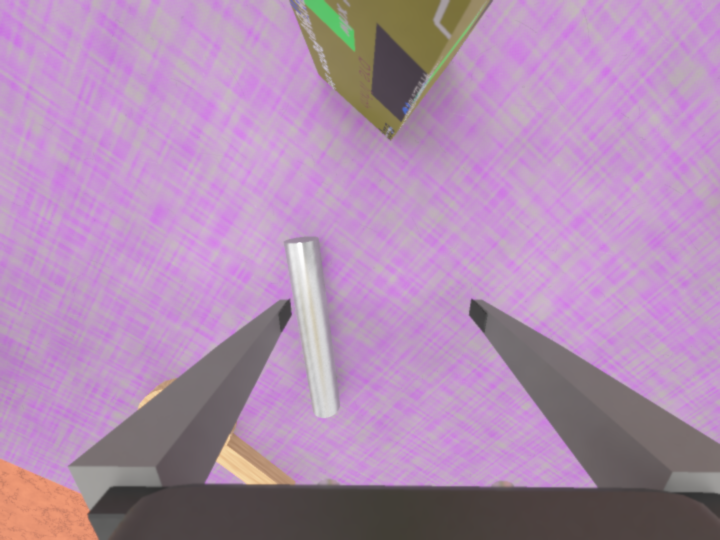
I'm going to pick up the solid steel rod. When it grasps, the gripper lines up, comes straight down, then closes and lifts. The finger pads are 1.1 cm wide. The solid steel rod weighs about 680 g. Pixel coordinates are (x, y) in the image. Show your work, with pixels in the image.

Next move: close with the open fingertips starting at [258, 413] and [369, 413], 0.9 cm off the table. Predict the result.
Way in: clear.
Between the pads: nothing. They close 0.7 cm to the side of it.
Answer: The fingers miss it, and close on air.
